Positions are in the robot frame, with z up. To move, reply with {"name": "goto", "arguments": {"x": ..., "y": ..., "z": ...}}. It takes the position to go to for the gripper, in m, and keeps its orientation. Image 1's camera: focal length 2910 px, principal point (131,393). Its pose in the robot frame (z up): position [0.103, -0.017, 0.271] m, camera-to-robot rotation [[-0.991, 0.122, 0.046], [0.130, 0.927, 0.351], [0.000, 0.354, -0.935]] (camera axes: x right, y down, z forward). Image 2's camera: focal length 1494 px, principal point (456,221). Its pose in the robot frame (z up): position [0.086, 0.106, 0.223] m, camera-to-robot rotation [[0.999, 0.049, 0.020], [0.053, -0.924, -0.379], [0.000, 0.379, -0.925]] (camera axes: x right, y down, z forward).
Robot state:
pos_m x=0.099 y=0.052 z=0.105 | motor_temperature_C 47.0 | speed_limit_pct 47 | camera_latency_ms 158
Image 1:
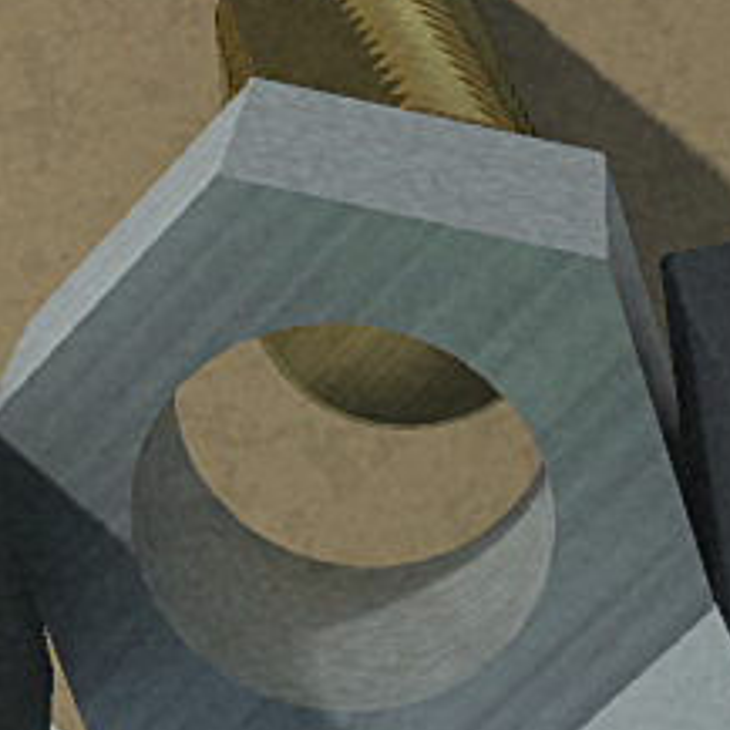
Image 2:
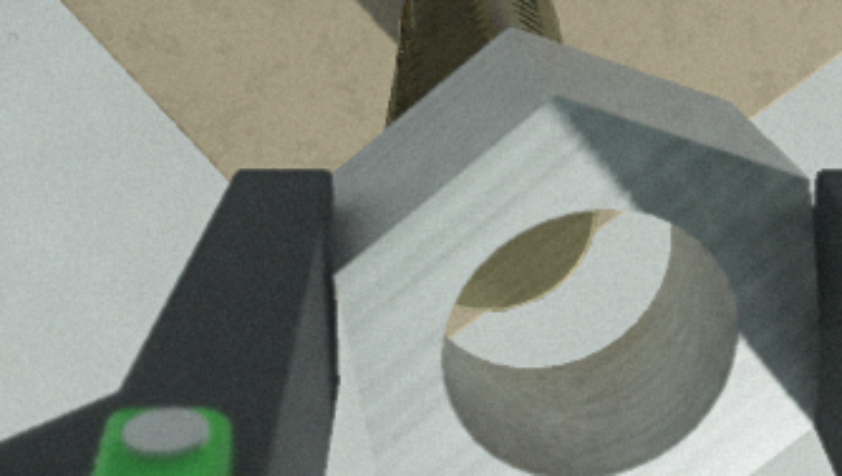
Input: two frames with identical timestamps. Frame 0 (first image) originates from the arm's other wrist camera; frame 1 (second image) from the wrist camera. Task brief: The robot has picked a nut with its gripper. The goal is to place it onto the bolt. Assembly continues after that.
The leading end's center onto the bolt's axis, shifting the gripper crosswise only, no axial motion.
{"name": "goto", "arguments": {"x": 0.094, "y": 0.050, "z": 0.105}}
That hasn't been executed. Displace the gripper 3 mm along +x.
{"name": "goto", "arguments": {"x": 0.102, "y": 0.052, "z": 0.105}}
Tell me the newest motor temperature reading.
47.0 C
